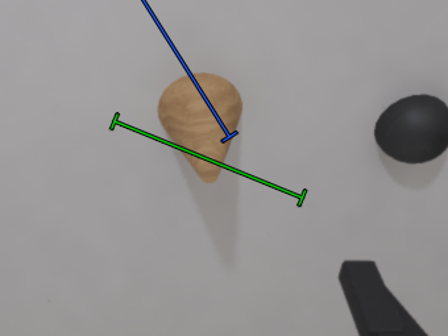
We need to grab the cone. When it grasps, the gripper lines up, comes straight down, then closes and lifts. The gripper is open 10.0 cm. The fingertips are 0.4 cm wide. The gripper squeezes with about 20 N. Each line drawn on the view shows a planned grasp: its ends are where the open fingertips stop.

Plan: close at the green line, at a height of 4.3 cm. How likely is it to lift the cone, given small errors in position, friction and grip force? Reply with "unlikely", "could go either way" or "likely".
likely
